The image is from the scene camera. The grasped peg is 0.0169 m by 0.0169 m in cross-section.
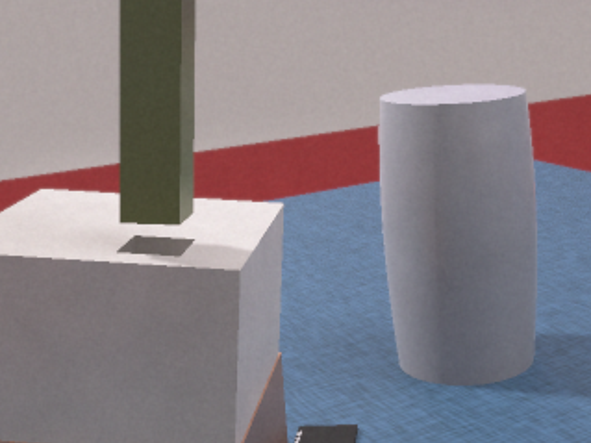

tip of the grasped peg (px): (157, 218)

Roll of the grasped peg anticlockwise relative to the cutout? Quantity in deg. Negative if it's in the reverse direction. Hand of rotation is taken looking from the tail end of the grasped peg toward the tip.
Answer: +1
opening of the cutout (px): (156, 245)

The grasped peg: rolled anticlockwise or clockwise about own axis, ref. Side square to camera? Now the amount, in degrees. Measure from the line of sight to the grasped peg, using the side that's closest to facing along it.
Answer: clockwise, 14 degrees
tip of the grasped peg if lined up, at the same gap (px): (157, 218)
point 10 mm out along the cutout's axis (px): (157, 211)
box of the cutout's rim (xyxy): [115, 235, 195, 256]
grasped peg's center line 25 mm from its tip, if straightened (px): (158, 131)
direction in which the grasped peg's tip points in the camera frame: [-0.02, 1.00, 0.09]
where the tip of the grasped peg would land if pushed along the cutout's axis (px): (156, 245)

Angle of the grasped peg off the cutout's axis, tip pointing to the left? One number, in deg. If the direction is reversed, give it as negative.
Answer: -1
